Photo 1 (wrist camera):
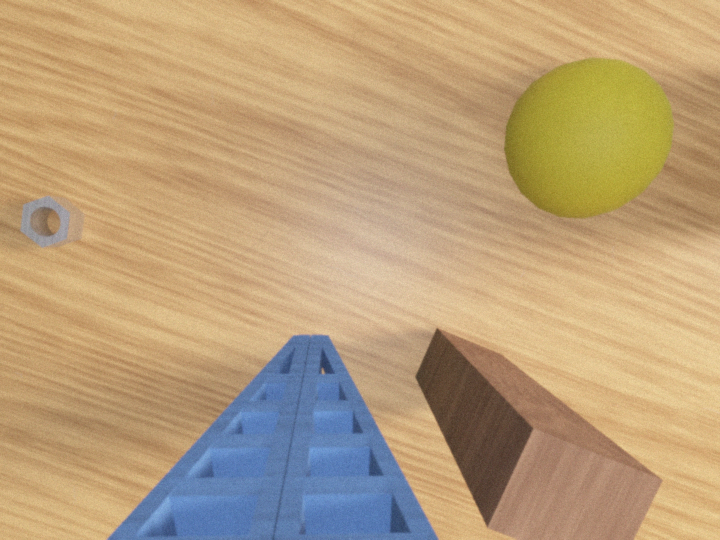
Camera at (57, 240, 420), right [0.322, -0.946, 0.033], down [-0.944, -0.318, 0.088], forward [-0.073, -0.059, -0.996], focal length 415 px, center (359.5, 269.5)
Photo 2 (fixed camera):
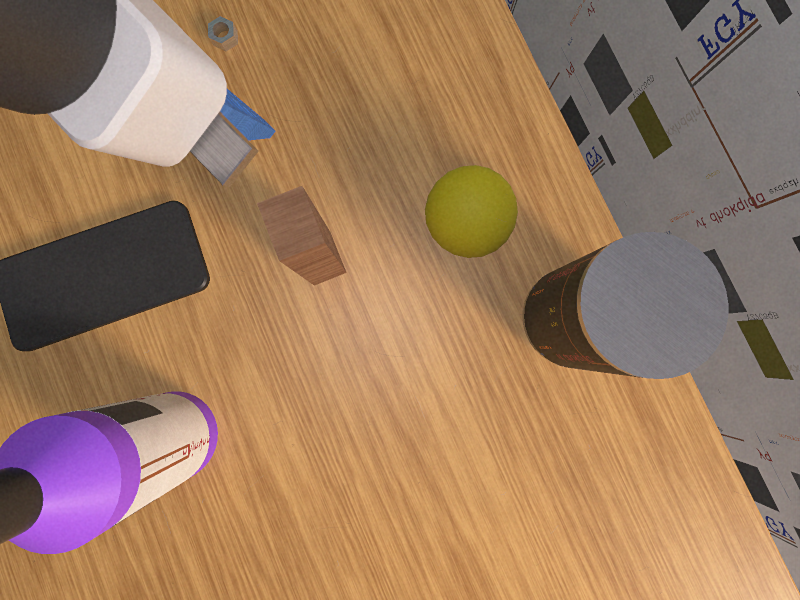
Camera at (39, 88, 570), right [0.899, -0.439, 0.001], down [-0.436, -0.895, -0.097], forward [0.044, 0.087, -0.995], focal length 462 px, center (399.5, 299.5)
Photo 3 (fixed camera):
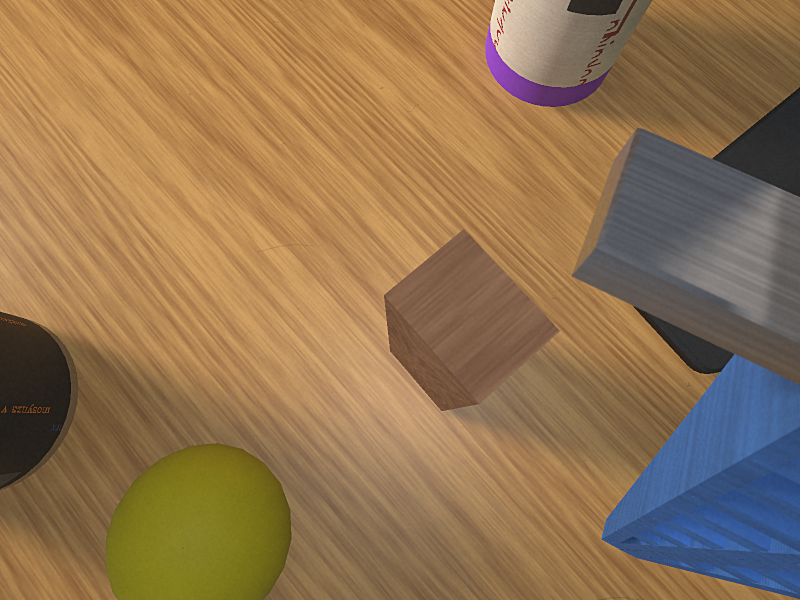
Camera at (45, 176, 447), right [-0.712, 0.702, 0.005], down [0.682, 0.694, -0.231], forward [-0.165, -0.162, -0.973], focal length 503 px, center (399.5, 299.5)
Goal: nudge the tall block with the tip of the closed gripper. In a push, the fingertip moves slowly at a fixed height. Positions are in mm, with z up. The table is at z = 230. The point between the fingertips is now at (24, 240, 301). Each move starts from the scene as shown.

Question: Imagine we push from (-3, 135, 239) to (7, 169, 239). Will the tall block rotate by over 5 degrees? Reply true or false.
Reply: true

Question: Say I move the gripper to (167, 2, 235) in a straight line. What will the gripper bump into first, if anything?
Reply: The can
